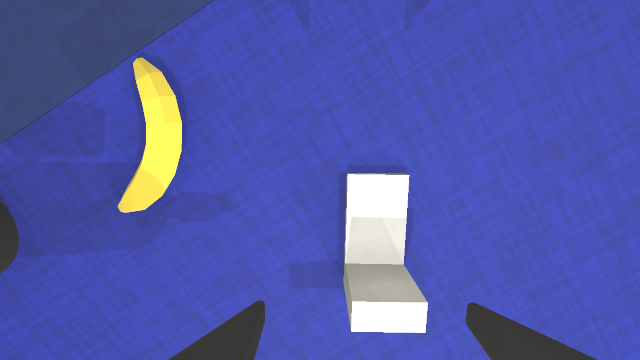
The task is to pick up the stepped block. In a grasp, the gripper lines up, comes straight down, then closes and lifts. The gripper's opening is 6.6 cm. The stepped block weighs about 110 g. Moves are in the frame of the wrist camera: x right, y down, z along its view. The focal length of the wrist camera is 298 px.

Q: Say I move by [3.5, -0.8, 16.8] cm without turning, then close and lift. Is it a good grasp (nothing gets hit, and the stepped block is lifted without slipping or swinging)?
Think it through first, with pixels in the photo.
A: Open fingertips: [338, 219] and [412, 220]
Their height above the table: 0.5 cm
Way in: clear.
The fingers overlap it by 0.4 cm from their tips.
Width at the pads: 5.2 cm
Once gripped, the pads press on it head-on.
Weight: about 110 g
Center of mass: [378, 267], 3.5 cm horizontally from the middle of where it's gripped
The pads can hold that.
Answer: Yes.

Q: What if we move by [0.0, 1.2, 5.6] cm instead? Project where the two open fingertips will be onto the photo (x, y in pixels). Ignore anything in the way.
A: [285, 286] and [412, 287]

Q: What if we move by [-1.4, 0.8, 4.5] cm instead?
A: [252, 286] and [391, 288]

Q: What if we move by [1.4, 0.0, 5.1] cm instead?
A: [312, 265] and [444, 267]
